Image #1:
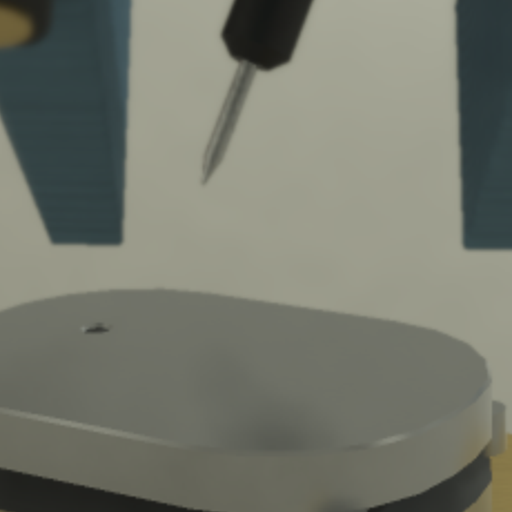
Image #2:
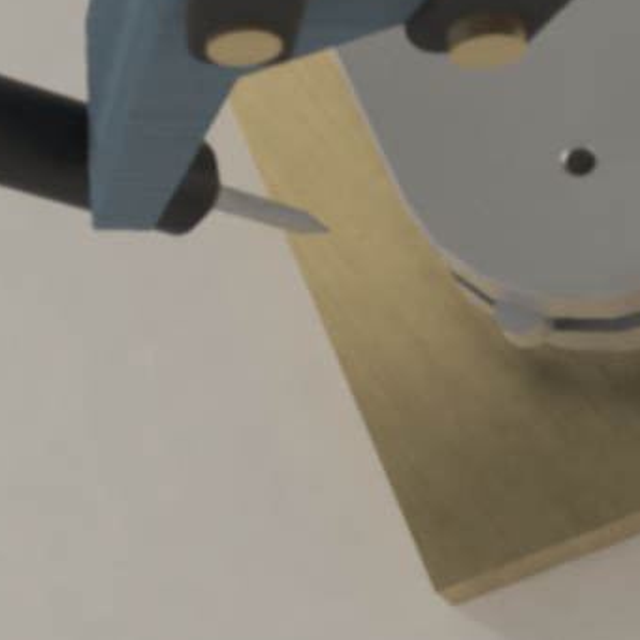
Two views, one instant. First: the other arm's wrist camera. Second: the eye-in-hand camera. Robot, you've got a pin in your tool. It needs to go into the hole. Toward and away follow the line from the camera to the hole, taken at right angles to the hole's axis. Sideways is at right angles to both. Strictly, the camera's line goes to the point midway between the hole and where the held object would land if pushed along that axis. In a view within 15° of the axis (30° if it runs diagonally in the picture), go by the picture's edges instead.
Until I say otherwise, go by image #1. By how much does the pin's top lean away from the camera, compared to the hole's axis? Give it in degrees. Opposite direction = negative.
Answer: 19
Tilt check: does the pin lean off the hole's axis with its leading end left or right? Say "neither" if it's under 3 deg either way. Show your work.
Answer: Leading end at x=202, y=185
20 mm back along its center line: x=261, y=31
If it were straight, that would be at x=195, y=20
The difference has a component of 68.0 px right
At about 8.39 px/mm, that's 68.0 / 8.39 = 8.1 mm
Its top leans asin(8.1 / 20) = 24° that way, so its leading end points left
=> left
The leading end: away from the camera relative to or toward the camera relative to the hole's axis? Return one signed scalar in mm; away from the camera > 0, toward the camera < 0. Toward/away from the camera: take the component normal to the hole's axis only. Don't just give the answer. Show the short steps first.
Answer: Image #1: leading end at x=202, y=185, hole at x=96, y=328
Image #2: leading end at x=329, y=230, hole at x=579, y=160
Let g be the gap along the axis, d the offset away from image #1's camera, and s the offset to the right in image #1
s ≈ 13.0 mm
In image #1 it looks 16.3 mm out along the axis: 0.95 g + 0.31 d - 0.01 s = 16.3
In image #2 it looks -23.3 mm across the axis (right is positive): -0.76 d - 0.65 s = -23.3
Solving: g = 10.9 mm, d = 19.5 mm
=> 19.5
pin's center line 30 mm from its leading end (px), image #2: x=76, y=153
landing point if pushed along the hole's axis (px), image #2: x=358, y=268
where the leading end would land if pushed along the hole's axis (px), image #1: x=206, y=272
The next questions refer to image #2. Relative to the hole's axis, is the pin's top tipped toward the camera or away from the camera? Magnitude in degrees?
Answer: away, 13 deg
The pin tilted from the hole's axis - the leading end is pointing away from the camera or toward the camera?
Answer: toward
